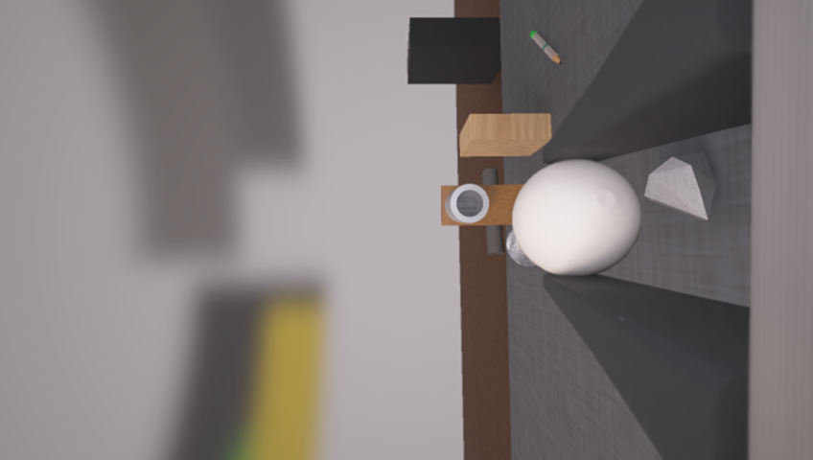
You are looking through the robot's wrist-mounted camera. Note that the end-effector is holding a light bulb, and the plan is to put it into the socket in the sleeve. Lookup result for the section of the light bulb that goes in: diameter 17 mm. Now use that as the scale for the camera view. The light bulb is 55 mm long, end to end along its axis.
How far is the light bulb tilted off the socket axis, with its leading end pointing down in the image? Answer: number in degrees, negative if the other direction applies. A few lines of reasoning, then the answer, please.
Leading end at (526, 245)
50 mm back along its center line: (595, 204)
If it were straight, that would be at (597, 259)
The difference has a component of 54.5 px up in the image
At about 3.85 px/mm, that's 54.5 / 3.85 = 14.2 mm
Its tail end leans asin(14.2 / 50) = 16° that way, so its leading end points down in the image
=> +16

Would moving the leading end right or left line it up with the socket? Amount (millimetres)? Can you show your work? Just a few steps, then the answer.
Leading end at (526, 245), socket at (469, 203)
Gap along the axis ≈ 86.5 mm
Pushed straight in, it lands at (477, 236)
Its miss has a component of 7.4 px right
Scale that way ≈ 1.56 px/mm
Offset = 7.4 / 1.56 = 4.7 mm
=> left, 4.7 mm

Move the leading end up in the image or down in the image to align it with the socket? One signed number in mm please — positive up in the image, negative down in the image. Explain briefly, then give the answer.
Leading end at (526, 245), socket at (469, 203)
Gap along the axis ≈ 86.5 mm
Pushed straight in, it lands at (477, 236)
Its miss has a component of 33.0 px down in the image
Scale that way ≈ 1.57 px/mm
Offset = 33.0 / 1.57 = 21.0 mm
=> +21.0

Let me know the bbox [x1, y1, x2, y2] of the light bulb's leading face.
[507, 227, 545, 264]

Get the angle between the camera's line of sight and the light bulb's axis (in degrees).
24°

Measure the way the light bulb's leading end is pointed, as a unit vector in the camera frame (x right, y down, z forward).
[-0.04, 0.26, 0.97]
